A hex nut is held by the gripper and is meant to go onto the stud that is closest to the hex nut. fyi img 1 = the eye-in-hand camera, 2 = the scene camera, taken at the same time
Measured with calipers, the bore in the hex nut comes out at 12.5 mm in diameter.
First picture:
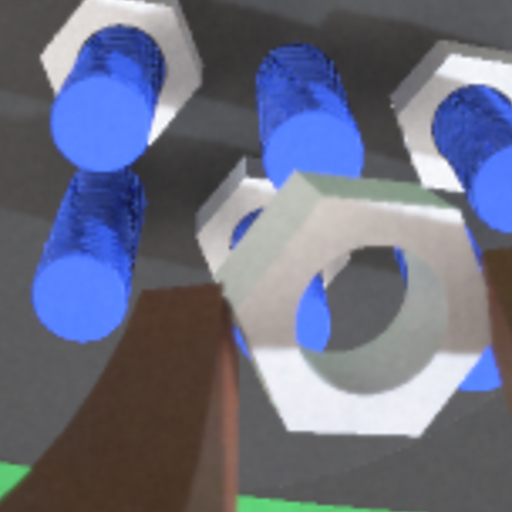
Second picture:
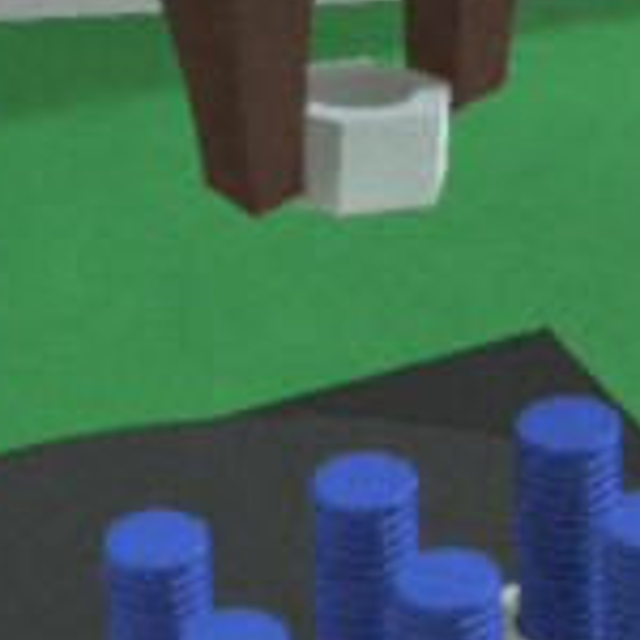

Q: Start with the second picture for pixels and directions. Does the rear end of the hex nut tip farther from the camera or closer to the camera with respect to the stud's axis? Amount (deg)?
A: 10 deg farther
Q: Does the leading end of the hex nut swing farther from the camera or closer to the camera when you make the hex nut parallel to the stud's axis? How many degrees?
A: 10 deg farther
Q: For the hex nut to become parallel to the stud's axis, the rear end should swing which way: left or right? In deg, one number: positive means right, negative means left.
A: -5
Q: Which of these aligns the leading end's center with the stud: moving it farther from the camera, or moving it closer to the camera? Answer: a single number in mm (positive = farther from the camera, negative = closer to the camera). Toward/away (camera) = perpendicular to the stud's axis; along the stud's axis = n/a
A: 0.0
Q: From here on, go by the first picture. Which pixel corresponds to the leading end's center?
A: (339, 284)
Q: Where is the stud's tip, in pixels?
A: (313, 158)
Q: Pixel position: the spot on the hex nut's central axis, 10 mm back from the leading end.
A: (372, 320)
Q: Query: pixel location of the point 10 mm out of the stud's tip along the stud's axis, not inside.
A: (319, 185)
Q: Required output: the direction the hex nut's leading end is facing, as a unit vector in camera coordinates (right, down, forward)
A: [-0.35, -0.14, 0.92]
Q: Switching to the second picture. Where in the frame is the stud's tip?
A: (363, 478)
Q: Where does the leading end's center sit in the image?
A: (349, 183)
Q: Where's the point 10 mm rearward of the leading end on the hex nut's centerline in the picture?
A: (354, 91)
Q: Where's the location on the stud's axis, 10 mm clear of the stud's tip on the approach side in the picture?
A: (360, 401)
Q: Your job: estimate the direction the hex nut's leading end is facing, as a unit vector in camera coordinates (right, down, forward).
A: [-0.01, 0.87, 0.49]
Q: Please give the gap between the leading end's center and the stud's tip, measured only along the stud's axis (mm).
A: 36.9
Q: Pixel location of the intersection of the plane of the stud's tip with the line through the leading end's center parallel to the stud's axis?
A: (360, 479)
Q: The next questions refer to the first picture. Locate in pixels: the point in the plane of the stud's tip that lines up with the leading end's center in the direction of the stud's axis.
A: (311, 157)
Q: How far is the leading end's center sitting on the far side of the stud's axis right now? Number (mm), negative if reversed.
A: -0.1
